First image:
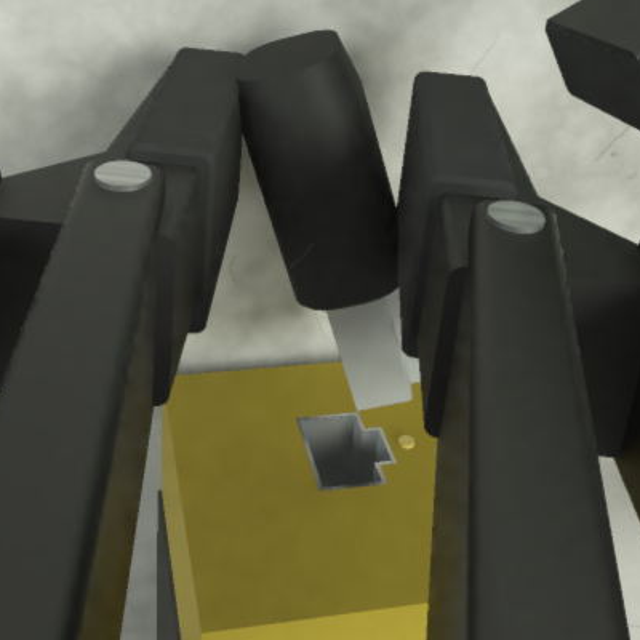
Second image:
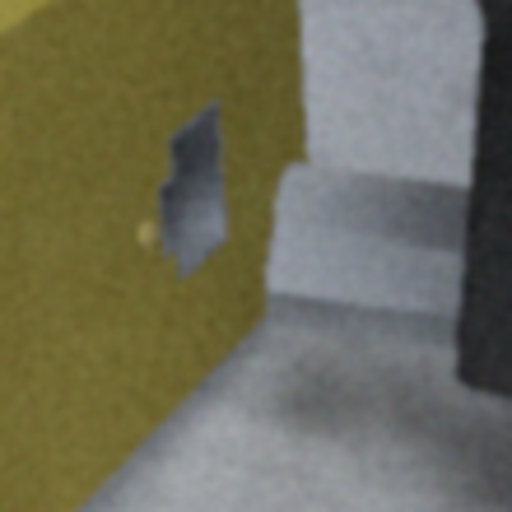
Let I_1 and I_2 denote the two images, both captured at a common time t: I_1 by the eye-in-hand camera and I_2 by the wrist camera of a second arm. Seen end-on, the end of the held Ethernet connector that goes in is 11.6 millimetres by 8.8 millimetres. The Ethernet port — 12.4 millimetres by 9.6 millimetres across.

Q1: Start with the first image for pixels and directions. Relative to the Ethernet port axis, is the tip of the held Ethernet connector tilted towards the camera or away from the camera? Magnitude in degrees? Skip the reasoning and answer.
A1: 0°

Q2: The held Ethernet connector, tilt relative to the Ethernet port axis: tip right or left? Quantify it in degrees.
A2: 19° right

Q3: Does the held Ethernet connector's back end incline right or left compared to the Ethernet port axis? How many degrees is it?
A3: 19° left

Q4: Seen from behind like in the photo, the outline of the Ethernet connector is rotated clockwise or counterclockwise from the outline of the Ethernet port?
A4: clockwise

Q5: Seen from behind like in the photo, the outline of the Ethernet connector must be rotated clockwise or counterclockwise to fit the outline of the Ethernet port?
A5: counterclockwise

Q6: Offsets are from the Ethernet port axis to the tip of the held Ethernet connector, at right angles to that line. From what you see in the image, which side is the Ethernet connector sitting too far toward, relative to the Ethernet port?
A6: The right

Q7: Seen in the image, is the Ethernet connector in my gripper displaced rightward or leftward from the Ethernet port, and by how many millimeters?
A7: Rightward, 5 mm

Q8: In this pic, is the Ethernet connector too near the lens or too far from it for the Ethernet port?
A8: Too far
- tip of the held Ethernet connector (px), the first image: (384, 377)
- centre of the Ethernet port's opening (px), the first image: (339, 449)
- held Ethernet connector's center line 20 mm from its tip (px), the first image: (341, 235)
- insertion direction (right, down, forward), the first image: [-0.05, 0.93, 0.37]
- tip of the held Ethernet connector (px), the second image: (278, 242)
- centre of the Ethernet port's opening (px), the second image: (198, 190)
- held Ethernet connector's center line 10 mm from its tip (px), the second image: (403, 259)
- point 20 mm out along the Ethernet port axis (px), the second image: (417, 233)
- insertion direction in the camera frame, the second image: [-0.87, -0.12, 0.48]
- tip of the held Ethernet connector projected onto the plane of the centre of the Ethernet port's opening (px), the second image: (168, 219)
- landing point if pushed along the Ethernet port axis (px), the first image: (377, 444)

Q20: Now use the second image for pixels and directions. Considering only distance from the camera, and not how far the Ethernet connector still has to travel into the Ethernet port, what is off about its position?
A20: It is too close to the camera

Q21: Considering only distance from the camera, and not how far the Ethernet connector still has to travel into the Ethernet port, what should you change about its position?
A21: Move it farther from the camera

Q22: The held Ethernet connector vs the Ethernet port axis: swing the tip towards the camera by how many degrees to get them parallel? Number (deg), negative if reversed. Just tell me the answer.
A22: -19

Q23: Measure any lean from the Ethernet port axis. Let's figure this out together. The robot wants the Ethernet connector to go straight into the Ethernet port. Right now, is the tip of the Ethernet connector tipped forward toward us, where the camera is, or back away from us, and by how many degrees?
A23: Forward toward us, 19 degrees.
